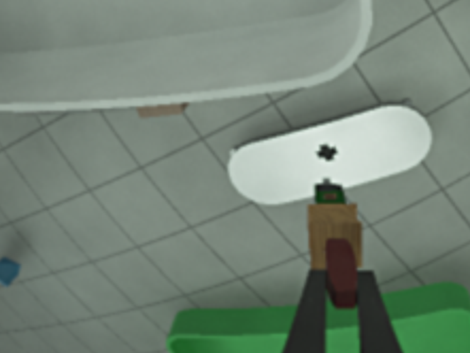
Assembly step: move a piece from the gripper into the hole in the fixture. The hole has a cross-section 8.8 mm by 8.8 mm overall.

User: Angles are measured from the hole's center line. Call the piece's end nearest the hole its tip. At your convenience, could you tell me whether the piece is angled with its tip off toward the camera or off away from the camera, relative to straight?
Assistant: Away

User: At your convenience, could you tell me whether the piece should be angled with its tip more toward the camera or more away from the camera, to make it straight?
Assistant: Toward

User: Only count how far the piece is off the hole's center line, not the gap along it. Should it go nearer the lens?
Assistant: No

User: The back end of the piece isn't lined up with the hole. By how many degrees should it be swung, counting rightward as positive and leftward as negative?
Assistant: -5.8°

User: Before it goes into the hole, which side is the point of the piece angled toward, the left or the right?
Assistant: It's angled toward the left.
